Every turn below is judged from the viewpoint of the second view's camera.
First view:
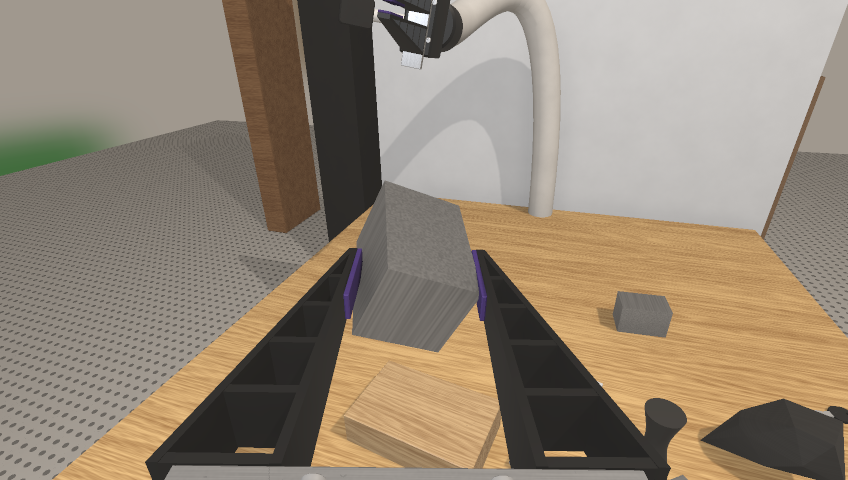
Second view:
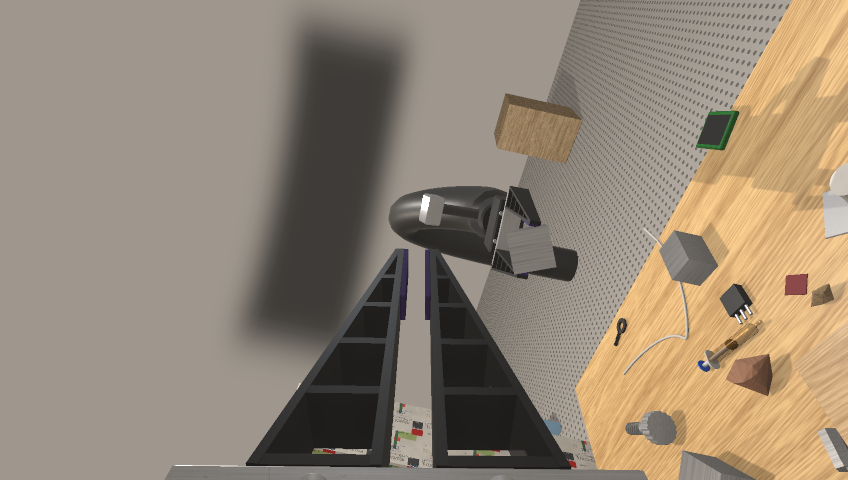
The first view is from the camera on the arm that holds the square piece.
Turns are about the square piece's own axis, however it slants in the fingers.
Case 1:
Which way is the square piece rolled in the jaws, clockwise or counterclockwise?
counterclockwise
